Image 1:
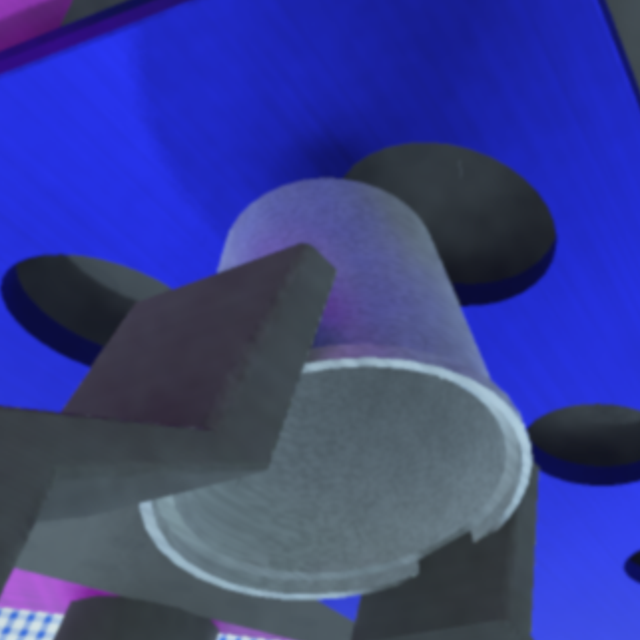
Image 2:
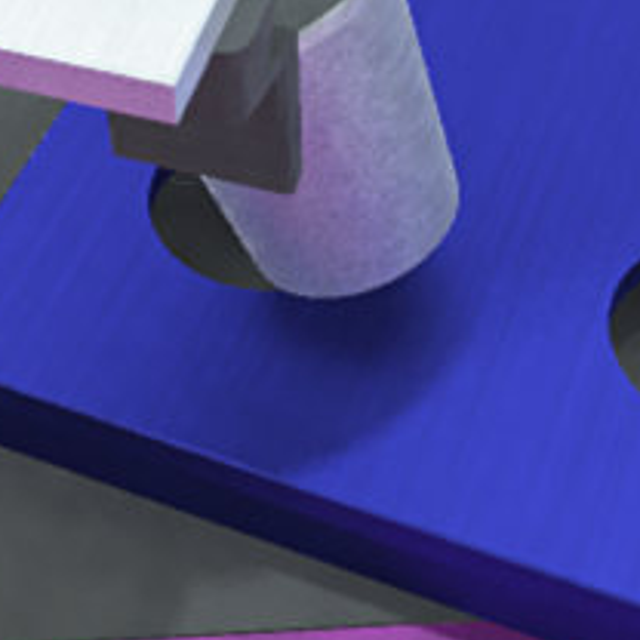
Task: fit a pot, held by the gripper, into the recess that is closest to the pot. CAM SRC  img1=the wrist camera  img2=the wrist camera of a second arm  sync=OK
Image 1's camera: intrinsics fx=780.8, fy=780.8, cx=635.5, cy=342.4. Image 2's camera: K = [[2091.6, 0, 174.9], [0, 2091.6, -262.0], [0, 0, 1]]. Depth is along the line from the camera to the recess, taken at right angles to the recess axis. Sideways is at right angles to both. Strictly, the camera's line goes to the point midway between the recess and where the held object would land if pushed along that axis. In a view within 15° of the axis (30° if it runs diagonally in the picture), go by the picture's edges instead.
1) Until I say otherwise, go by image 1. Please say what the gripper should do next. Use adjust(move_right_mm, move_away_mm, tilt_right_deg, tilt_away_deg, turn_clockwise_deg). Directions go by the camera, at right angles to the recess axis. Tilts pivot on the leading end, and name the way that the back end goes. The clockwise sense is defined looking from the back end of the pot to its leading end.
adjust(14.1, -6.4, -14, 14, 0)
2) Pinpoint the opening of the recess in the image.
x=447, y=233
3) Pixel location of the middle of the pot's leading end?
x=334, y=265
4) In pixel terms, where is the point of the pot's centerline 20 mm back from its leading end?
x=341, y=355
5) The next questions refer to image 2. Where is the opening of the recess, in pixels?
x=267, y=195
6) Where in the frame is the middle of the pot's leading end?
x=354, y=216
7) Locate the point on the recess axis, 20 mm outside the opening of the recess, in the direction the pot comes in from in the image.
x=263, y=91
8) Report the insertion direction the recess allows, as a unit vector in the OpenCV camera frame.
[0.05, 0.82, 0.57]
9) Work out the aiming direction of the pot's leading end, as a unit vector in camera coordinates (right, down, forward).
[0.36, 0.83, 0.43]
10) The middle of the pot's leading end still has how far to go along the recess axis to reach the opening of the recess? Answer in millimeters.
6.9 mm
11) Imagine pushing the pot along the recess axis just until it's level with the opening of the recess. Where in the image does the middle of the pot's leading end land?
x=354, y=251
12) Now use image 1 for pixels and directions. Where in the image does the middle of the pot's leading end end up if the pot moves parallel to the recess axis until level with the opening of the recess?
x=345, y=233
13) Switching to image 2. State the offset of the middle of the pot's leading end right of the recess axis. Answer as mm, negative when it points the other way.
11.8
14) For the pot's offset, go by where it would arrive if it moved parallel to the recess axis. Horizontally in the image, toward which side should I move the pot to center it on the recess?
The left.
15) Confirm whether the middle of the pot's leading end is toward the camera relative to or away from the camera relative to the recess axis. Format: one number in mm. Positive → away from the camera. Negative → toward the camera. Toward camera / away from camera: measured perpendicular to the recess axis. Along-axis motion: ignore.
-10.1
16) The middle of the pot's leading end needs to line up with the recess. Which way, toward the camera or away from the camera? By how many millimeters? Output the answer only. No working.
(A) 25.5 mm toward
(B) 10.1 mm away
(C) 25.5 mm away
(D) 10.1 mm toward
B
